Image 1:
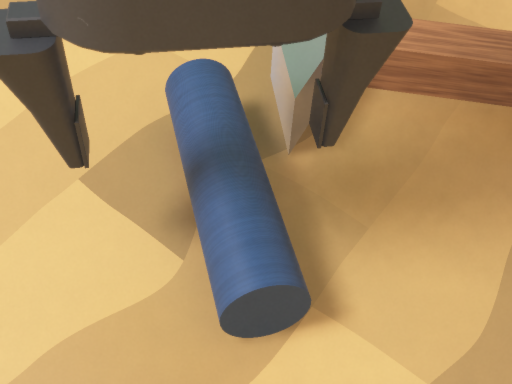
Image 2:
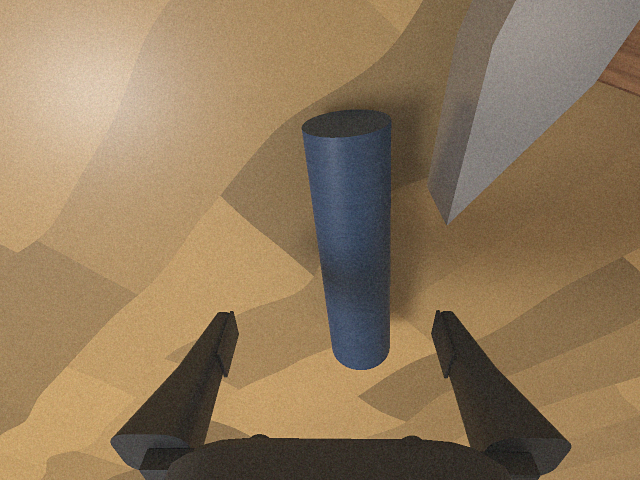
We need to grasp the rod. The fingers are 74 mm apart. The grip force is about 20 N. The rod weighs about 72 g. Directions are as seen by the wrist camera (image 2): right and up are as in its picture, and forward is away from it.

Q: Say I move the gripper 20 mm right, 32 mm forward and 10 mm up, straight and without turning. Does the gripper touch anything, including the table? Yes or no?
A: No

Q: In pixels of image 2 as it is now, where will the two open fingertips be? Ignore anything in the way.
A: (295, 284) and (454, 283)
